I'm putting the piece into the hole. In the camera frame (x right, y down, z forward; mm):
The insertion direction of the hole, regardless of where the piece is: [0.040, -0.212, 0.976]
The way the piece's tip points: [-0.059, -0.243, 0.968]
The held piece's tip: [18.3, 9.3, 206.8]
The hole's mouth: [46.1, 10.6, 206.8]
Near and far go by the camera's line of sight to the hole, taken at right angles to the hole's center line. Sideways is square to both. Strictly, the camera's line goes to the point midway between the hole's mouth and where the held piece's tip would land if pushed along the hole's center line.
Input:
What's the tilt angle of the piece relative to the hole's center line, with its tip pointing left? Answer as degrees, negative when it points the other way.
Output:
4
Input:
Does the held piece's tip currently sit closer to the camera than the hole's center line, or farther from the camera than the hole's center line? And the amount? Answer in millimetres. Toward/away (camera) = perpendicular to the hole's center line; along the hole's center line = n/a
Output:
12.6 mm closer
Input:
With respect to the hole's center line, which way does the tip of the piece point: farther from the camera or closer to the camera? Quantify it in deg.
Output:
4 degrees closer
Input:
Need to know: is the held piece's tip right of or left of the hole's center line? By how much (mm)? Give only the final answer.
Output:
24.9 mm left
